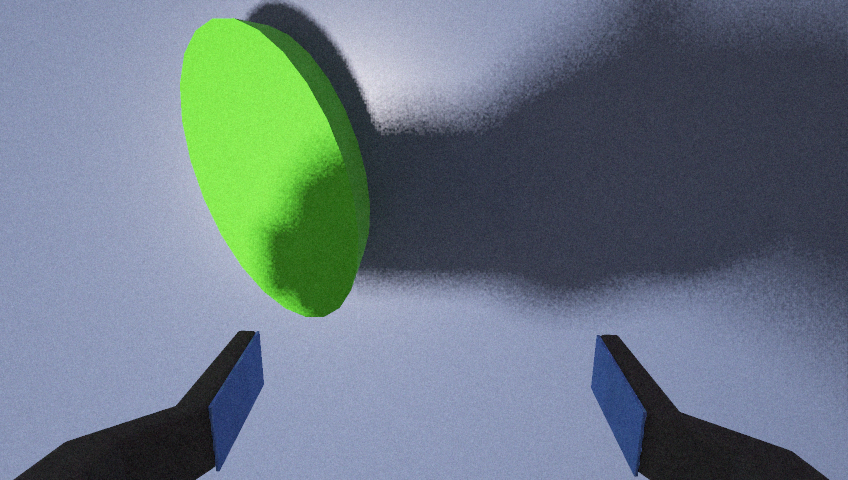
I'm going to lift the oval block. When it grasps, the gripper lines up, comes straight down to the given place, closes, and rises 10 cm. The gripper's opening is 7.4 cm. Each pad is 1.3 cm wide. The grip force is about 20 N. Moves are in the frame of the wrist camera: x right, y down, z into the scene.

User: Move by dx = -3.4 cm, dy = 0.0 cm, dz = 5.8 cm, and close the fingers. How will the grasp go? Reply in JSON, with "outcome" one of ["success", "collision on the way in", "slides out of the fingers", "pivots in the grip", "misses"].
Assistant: {"outcome": "misses"}

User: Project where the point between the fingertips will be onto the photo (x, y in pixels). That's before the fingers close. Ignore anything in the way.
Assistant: (321, 321)

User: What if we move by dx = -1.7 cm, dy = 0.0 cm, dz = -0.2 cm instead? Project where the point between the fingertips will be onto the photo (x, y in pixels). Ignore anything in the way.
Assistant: (349, 361)

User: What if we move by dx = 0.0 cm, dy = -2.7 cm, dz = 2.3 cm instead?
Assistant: (426, 240)

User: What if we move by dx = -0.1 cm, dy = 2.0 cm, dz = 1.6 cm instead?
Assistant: (424, 424)

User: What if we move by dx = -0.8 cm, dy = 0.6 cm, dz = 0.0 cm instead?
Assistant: (392, 384)
